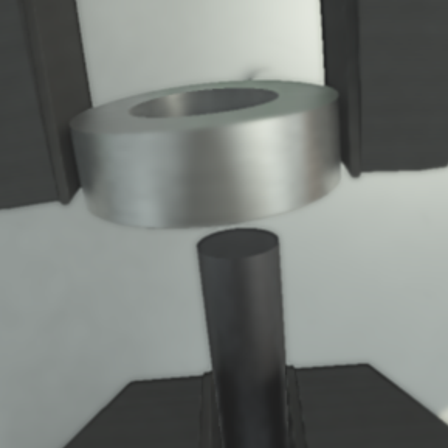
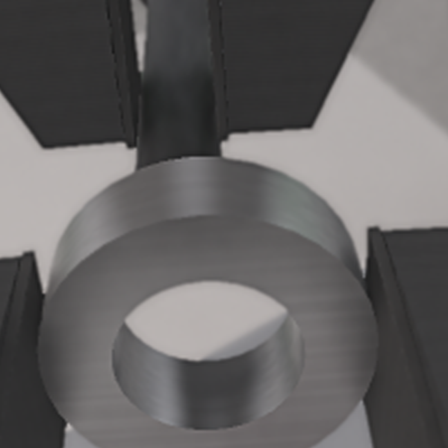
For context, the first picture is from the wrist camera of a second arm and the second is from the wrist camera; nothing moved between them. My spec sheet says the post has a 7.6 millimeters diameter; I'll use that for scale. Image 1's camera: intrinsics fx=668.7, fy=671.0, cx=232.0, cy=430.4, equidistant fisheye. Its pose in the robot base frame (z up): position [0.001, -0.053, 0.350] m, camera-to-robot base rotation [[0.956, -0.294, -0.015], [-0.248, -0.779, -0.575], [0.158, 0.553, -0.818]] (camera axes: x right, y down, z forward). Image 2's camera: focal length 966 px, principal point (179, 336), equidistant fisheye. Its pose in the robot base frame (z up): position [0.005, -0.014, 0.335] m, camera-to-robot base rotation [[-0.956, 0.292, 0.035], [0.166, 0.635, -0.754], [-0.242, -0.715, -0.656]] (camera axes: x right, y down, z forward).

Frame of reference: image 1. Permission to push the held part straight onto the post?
Yes. It's lined up and straight, so guide it straight on.
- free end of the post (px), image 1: (237, 241)
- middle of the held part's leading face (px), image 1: (212, 184)
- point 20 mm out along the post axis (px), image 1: (215, 17)
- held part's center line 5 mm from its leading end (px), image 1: (206, 129)
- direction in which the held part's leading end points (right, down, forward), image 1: [0.09, 0.78, 0.61]
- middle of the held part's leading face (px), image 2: (205, 292)
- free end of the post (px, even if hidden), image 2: (180, 243)
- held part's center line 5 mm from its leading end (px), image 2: (207, 336)
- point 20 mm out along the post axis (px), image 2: (181, 431)
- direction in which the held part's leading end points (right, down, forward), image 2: [-0.01, -0.63, 0.78]
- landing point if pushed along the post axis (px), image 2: (203, 250)
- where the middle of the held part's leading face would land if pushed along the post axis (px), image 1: (218, 240)
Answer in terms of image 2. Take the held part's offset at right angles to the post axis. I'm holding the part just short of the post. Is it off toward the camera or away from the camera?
It's off away from the camera.
